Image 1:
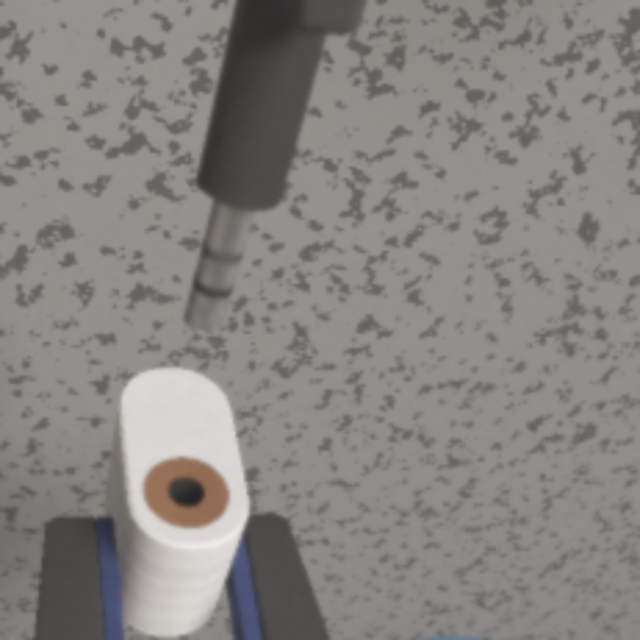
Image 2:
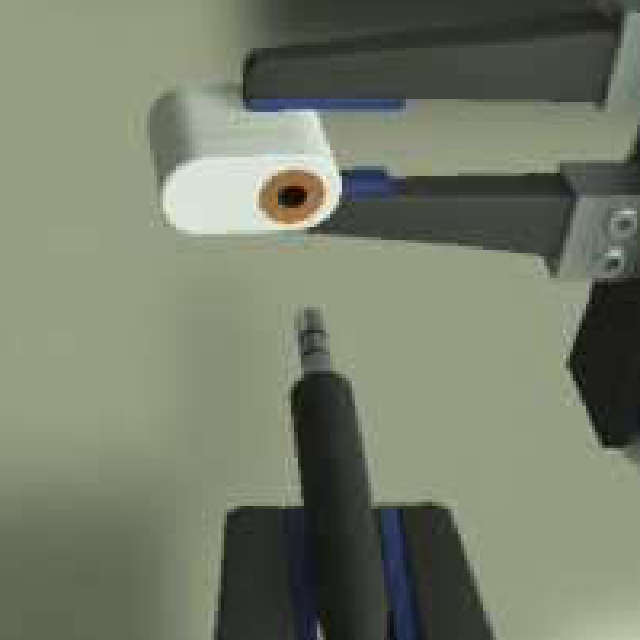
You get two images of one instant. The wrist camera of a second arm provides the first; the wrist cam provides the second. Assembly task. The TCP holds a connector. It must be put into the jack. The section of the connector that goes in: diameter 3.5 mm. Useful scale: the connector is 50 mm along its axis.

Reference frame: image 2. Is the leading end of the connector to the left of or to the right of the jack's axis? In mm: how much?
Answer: 2.2 mm left
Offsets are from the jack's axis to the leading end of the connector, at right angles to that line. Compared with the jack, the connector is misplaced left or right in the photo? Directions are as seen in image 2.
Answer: Left
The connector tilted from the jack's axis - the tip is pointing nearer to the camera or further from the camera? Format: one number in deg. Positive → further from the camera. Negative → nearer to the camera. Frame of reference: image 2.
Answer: 6.7
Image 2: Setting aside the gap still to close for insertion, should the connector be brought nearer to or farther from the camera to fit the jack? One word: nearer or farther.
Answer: nearer
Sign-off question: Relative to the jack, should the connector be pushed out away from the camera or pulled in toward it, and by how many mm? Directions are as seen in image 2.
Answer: In toward the camera, 1.0 mm
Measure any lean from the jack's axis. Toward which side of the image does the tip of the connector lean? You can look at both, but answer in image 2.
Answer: Right
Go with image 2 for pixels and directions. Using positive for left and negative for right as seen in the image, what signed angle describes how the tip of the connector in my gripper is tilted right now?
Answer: -3.8°
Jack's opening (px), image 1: (186, 492)
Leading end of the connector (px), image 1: (201, 325)
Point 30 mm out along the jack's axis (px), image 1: (238, 268)
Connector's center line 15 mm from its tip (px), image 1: (241, 176)
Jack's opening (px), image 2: (292, 196)
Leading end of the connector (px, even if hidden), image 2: (309, 317)
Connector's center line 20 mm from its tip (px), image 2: (327, 432)
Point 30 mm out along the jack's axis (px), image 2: (339, 354)
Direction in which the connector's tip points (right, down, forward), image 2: [0.04, -0.61, 0.79]
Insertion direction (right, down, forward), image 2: [-0.06, -0.68, 0.73]
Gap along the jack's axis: 21.8 mm
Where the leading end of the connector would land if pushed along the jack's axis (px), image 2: (278, 206)
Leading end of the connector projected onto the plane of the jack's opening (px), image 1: (168, 478)
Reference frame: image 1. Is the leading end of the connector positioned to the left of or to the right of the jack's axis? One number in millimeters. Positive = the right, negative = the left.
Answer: -2.1
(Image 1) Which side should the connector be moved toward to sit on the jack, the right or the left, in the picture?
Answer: right
